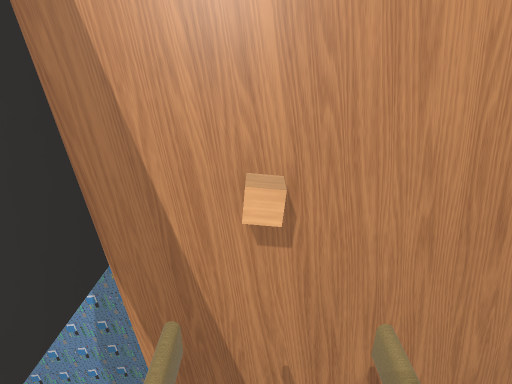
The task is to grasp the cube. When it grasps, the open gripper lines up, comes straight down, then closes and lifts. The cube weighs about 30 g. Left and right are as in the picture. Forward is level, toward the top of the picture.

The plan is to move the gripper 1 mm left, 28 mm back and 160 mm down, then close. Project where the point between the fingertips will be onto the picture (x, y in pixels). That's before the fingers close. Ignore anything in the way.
(267, 226)

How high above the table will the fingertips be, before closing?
24 mm

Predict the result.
It slips out as the fingers close.
